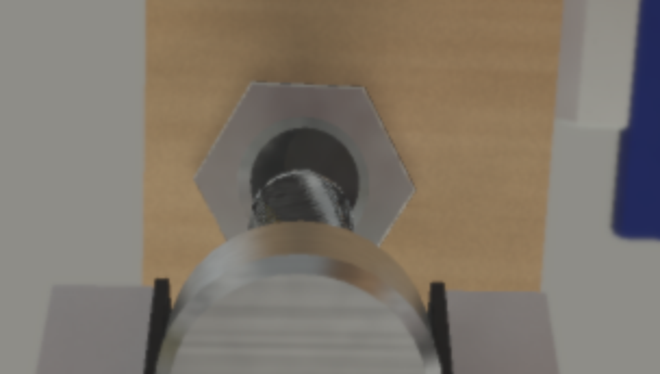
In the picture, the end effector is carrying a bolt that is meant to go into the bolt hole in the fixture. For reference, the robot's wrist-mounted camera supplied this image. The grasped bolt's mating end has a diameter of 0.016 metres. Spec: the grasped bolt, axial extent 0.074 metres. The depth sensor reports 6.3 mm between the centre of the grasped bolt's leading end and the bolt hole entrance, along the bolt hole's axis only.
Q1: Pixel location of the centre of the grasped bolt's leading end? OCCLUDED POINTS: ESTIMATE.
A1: (300,219)
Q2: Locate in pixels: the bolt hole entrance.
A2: (303,184)
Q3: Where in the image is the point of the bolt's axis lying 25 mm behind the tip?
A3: (300,266)
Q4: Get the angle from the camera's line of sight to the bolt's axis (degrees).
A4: 15
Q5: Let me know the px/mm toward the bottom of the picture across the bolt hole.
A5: 6.5
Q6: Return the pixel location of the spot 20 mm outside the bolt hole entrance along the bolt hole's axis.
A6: (285,196)
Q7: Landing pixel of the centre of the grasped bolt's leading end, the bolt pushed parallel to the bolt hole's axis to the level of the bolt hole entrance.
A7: (306,215)
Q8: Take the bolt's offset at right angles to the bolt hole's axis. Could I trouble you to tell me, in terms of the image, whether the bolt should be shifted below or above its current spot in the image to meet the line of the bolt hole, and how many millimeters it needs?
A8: Above, 4.7 mm
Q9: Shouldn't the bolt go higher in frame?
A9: Yes
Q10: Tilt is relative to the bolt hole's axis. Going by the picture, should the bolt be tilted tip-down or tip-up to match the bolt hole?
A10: tip-down
